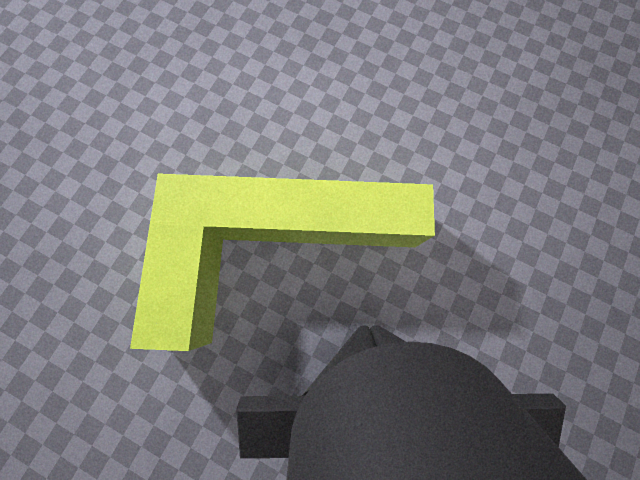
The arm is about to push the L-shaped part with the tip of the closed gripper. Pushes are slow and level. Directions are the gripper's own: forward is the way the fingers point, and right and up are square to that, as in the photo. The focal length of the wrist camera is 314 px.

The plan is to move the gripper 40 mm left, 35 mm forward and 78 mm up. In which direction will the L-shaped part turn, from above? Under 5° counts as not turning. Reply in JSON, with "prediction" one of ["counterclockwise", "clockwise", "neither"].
{"prediction": "counterclockwise"}
